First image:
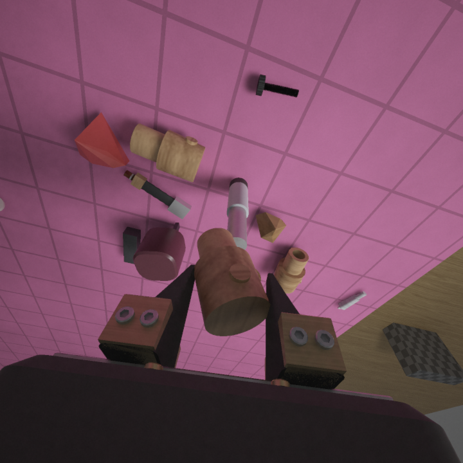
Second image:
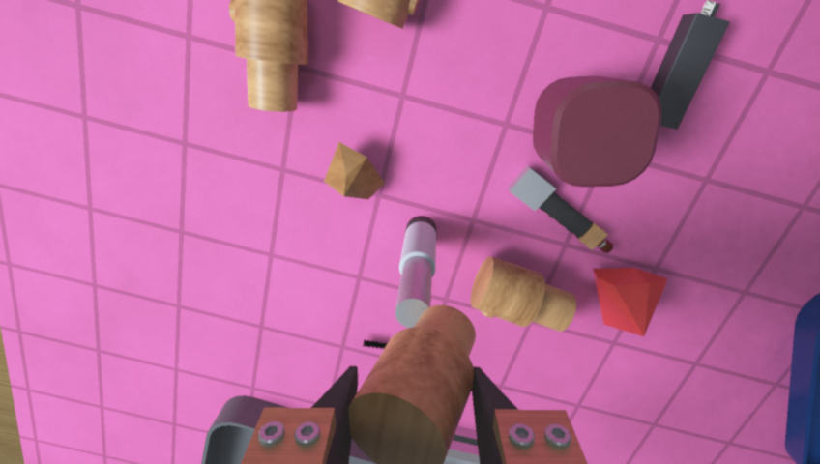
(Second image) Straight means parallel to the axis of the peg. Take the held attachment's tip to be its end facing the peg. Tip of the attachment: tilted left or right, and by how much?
Right by 17°

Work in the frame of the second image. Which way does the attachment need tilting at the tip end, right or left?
Left

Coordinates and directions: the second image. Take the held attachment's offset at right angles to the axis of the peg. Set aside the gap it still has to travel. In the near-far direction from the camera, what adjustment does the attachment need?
Move it nearer the camera.

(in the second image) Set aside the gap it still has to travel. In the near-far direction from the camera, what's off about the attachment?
It's too far from the camera.

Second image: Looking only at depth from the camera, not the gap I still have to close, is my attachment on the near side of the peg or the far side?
It's on the far side.

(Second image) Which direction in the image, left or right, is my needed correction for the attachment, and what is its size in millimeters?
Left, 13.2 mm

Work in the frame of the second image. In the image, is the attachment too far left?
No

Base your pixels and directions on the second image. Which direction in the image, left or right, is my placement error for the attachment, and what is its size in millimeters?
Right, 13.2 mm
